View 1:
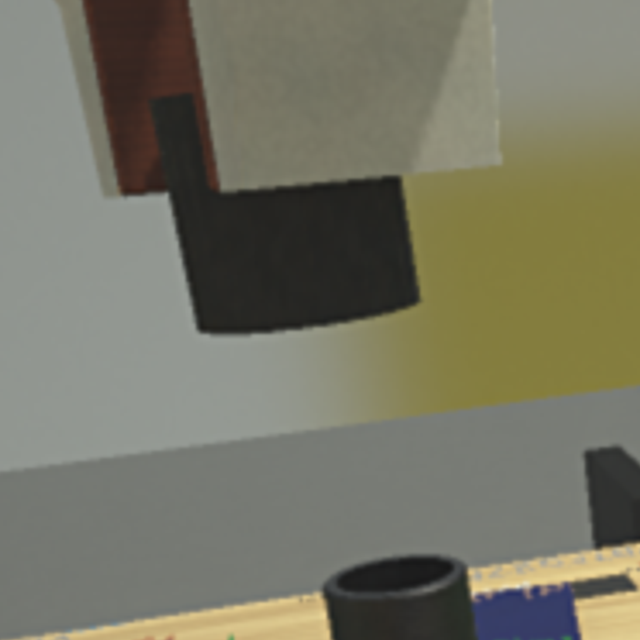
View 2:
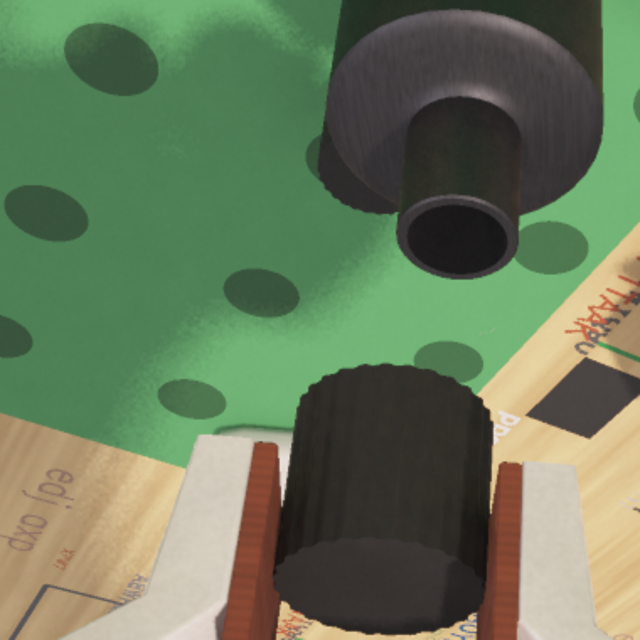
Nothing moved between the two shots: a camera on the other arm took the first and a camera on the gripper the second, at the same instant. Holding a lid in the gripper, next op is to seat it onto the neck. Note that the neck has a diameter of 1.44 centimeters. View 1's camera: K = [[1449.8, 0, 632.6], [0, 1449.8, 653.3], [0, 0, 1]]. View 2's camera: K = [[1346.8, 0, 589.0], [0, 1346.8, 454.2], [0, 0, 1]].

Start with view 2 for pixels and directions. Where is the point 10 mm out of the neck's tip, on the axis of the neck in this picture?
x=452, y=305

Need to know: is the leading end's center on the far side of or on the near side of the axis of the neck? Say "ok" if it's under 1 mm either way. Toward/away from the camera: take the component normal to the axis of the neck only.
Far side

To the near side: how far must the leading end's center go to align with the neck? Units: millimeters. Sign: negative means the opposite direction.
2.0

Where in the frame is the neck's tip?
x=457, y=240

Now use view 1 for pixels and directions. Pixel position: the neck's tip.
x=395, y=574

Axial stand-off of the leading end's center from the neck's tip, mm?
25.4 mm

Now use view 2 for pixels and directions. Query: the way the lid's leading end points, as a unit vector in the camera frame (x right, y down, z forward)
[0.00, -0.84, 0.55]

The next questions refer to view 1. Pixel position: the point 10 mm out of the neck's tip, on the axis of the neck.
x=379, y=476

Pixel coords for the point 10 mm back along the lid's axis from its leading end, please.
x=290, y=206

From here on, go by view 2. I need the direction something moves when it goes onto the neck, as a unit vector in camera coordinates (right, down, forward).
[0.00, -0.83, 0.56]

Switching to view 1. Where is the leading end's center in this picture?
x=310, y=315

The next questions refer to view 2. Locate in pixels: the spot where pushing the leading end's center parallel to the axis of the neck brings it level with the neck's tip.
x=412, y=247

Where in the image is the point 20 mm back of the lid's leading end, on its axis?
x=380, y=587

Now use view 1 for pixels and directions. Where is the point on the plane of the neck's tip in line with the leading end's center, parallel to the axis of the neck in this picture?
x=353, y=570

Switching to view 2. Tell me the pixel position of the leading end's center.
x=395, y=422
